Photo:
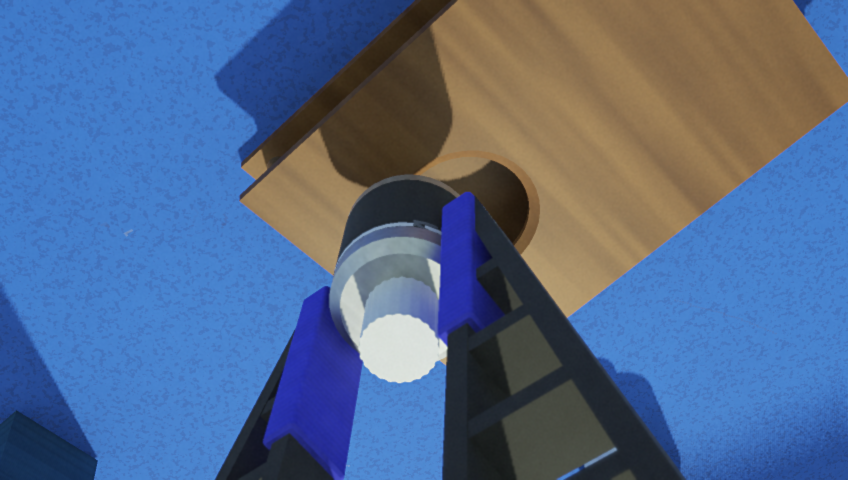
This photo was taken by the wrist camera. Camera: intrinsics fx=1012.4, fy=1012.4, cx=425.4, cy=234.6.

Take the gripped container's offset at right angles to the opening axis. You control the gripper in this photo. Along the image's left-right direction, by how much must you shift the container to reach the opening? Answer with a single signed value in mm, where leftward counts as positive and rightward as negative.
-10.9 mm
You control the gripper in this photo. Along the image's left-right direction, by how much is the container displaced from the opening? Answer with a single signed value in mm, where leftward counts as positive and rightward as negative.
+10.9 mm
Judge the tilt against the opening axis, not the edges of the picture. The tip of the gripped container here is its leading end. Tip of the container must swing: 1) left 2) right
1
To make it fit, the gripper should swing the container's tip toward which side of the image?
Left
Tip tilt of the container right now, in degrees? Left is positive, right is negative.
-7°
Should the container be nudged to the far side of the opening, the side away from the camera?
Yes
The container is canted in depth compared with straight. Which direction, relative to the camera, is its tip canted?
Away from the camera
